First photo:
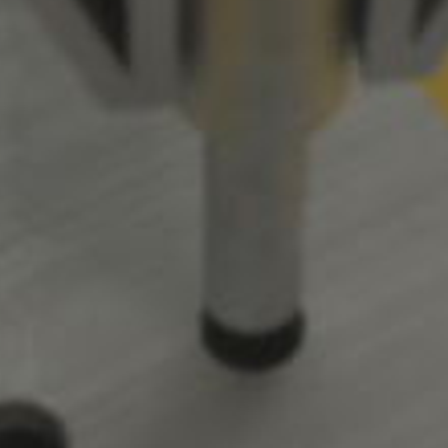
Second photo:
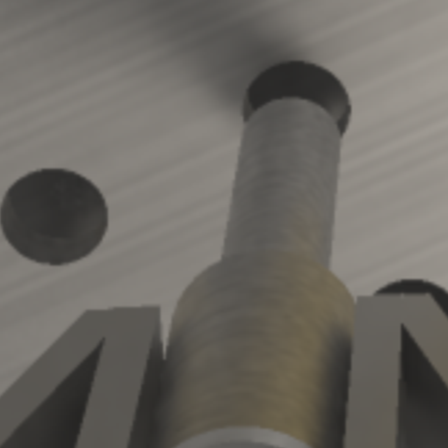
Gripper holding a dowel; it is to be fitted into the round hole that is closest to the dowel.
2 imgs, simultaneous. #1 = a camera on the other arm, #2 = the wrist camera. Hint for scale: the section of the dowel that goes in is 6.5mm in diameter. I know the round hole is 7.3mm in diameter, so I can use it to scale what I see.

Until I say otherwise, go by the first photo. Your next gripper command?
It's lined up and straight, so guide it straight in.
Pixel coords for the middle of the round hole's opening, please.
[252, 326]
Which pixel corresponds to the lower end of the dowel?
[252, 295]
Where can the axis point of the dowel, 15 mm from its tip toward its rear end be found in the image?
[256, 164]
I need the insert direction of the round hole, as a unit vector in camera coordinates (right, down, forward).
[-0.05, 0.63, 0.77]
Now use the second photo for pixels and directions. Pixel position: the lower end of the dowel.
[291, 138]
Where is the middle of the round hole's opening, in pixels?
[296, 110]
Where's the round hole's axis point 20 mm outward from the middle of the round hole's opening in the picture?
[276, 261]
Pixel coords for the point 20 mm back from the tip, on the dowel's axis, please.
[271, 297]
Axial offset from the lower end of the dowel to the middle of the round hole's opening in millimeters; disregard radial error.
3.9 mm
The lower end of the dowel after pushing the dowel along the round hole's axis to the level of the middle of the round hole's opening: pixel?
[295, 111]
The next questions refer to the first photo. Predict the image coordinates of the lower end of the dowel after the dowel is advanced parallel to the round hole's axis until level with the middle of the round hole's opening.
[251, 327]
